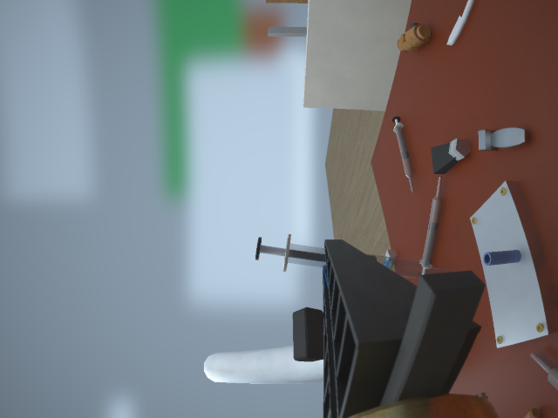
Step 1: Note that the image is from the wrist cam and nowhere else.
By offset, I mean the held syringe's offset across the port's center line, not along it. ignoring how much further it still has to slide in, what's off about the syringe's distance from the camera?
it's too far

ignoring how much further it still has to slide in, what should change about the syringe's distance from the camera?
make it closer

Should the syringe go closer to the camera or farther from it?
Closer

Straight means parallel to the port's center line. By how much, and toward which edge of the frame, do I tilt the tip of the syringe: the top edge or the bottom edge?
8° toward the top edge

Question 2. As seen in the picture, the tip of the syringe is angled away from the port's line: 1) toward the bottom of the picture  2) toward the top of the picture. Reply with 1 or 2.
1

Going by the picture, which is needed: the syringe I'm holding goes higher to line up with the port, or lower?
higher

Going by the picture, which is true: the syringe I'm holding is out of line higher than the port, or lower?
lower
